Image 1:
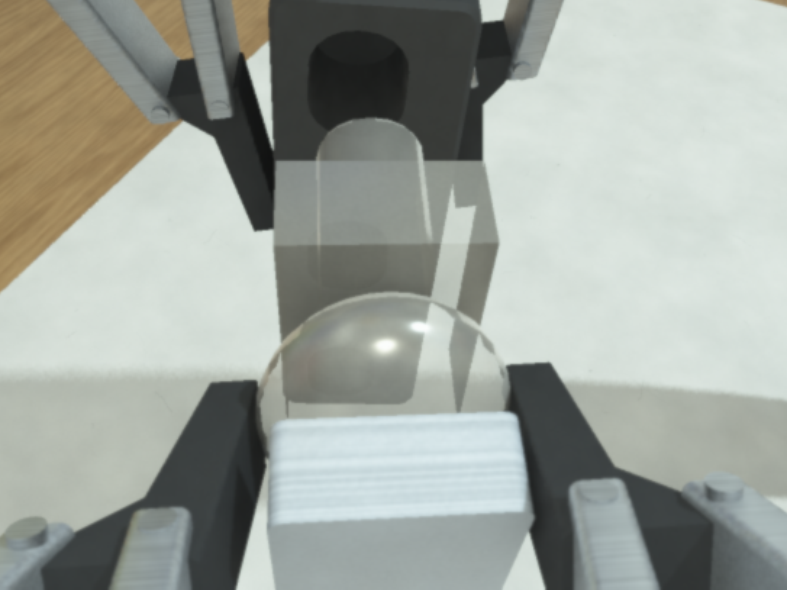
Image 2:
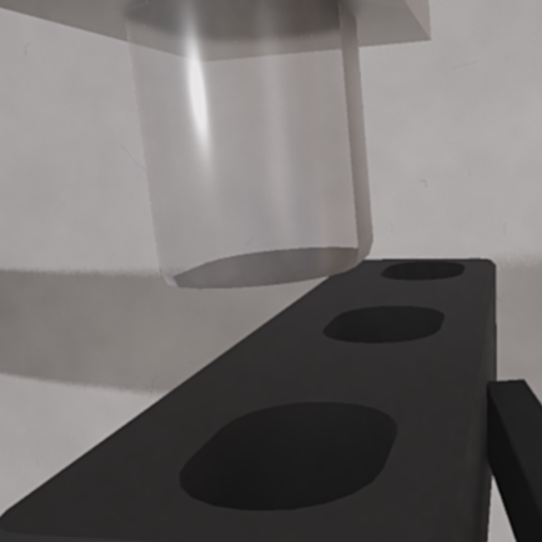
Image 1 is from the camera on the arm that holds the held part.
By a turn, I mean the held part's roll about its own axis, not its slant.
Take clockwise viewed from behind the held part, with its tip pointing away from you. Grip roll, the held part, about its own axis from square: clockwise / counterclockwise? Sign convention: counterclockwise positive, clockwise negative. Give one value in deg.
-5

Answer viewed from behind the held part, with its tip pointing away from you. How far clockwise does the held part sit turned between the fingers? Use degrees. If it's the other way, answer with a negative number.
5
